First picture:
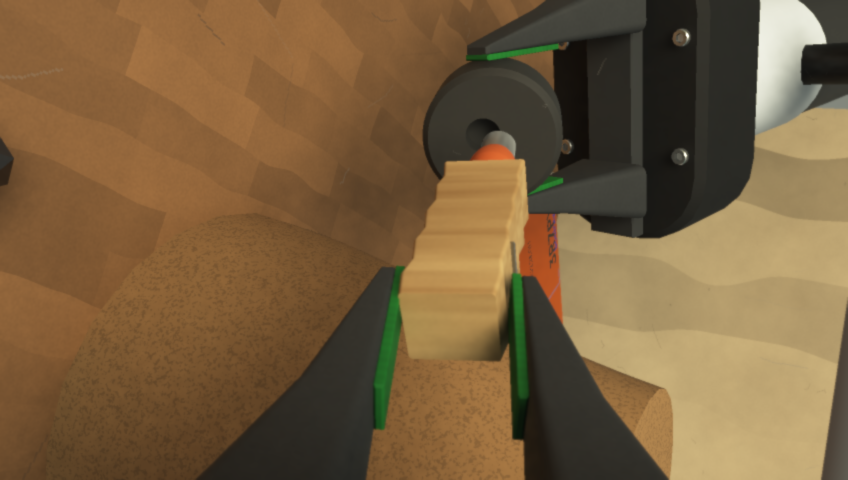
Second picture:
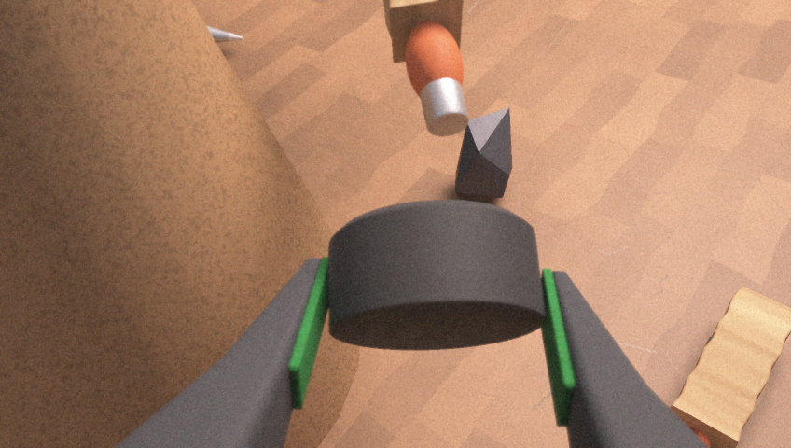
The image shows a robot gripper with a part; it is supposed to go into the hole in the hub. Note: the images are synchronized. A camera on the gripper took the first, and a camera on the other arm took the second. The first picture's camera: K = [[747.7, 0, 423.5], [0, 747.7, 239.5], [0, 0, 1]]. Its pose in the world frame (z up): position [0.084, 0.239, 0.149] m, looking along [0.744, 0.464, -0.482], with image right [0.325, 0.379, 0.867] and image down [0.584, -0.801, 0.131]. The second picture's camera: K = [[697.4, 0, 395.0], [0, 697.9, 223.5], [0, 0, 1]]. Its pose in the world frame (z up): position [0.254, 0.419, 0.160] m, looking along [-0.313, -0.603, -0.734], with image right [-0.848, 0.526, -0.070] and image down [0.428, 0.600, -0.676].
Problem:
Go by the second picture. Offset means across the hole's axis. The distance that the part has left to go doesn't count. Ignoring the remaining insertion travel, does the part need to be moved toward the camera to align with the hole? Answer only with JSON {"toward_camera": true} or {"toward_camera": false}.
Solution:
{"toward_camera": false}

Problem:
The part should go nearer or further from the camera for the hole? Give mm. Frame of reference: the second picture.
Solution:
Further, 5.0 mm.

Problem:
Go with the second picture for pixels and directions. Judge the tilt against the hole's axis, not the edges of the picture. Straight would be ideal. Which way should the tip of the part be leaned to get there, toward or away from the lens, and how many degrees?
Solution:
Away from the lens, 3°

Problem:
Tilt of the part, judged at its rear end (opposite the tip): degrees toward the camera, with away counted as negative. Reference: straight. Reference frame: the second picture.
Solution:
-3°

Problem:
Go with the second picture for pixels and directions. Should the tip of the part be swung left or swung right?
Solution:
It should be swung left.

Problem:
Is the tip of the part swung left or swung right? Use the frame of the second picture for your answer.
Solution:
It's swung right.

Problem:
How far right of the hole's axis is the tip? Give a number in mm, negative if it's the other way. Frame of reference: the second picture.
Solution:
3.2

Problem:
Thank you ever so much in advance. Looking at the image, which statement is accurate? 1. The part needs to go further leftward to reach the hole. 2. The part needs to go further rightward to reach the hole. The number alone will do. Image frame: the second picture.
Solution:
1
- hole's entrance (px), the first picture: [483, 135]
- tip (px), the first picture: [498, 146]
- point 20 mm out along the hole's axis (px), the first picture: [476, 160]
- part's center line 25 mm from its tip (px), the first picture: [484, 200]
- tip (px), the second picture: [448, 125]
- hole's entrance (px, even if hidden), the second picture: [438, 240]
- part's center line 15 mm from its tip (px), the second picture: [432, 58]
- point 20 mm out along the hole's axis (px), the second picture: [431, 137]
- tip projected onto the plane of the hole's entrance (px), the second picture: [455, 228]
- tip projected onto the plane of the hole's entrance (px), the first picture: [503, 122]

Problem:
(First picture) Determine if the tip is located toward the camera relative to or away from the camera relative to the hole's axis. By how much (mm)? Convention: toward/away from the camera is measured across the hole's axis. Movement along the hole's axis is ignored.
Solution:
4.2 mm toward

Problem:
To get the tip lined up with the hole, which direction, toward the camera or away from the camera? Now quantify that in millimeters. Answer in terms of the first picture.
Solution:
4.2 mm away

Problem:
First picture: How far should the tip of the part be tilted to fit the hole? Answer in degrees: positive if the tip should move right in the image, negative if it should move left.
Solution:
-2°

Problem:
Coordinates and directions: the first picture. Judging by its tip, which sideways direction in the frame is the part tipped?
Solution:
Right
